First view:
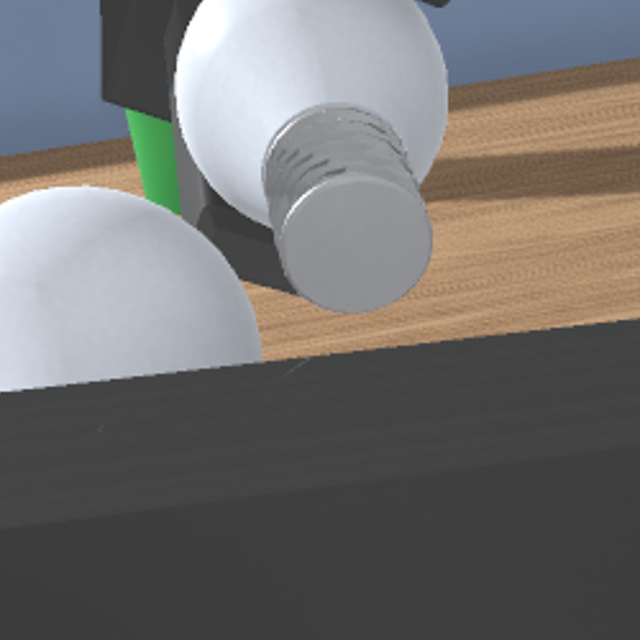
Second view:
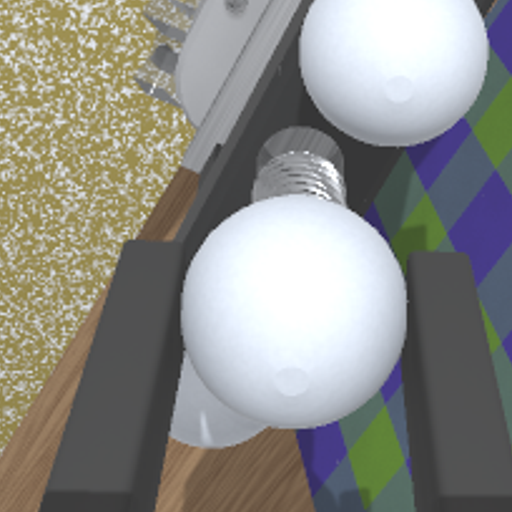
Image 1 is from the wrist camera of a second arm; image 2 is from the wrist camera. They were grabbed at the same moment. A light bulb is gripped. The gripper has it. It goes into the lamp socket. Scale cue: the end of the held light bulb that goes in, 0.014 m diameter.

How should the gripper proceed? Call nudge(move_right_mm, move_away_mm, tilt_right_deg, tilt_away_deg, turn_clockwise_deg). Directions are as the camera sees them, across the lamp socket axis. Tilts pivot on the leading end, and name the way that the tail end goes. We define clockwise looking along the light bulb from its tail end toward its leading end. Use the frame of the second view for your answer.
nudge(0.0, 8.4, 0, 0, 0)
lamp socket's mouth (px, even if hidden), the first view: (505, 440)
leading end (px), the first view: (358, 249)
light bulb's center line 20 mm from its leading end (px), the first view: (327, 144)
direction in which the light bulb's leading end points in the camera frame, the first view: [0.20, 0.68, -0.71]
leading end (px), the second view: (299, 190)
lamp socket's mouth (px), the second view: (300, 166)
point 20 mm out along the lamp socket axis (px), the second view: (297, 225)
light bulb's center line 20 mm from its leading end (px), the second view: (296, 262)
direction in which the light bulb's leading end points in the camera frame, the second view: [-0.02, -0.39, 0.92]
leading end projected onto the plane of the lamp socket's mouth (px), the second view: (302, 121)
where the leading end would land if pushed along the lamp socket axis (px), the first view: (405, 416)
